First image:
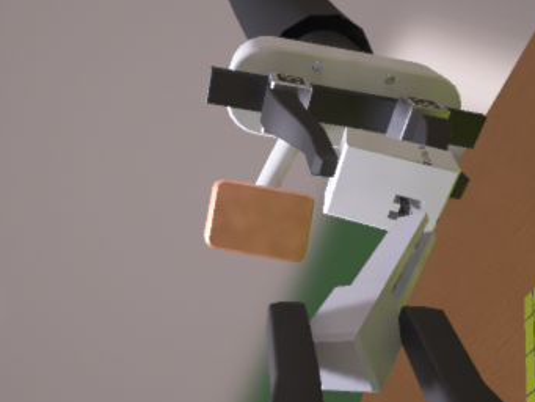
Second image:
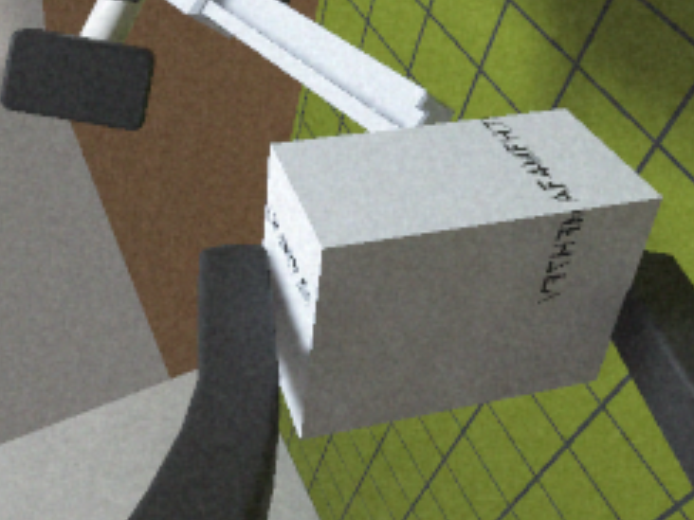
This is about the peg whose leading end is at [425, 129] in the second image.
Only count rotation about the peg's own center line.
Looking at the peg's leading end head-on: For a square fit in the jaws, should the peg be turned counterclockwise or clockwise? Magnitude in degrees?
counterclockwise, 28.8 deg
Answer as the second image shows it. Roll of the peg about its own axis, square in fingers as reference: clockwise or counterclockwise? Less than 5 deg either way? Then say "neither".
clockwise
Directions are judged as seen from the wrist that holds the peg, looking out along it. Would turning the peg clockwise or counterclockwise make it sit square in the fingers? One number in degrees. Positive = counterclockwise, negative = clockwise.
-28.8
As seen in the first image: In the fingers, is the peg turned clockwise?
no
